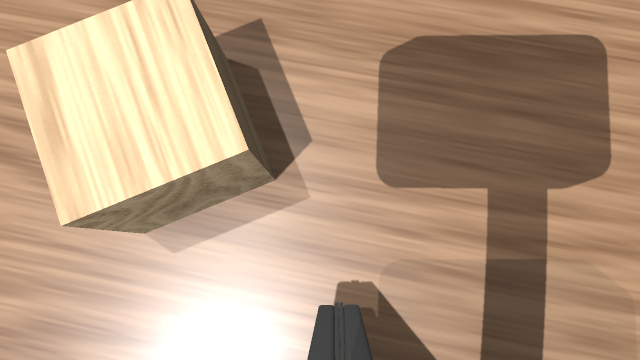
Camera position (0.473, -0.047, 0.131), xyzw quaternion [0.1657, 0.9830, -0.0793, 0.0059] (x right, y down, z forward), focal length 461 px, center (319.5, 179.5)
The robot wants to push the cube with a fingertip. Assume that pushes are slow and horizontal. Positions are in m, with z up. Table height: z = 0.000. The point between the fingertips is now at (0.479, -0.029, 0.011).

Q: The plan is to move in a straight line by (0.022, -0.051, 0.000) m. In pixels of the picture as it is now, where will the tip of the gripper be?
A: (198, 164)

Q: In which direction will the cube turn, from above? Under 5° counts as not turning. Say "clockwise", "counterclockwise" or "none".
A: none

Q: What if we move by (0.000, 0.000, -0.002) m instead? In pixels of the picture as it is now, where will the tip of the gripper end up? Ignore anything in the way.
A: (339, 324)
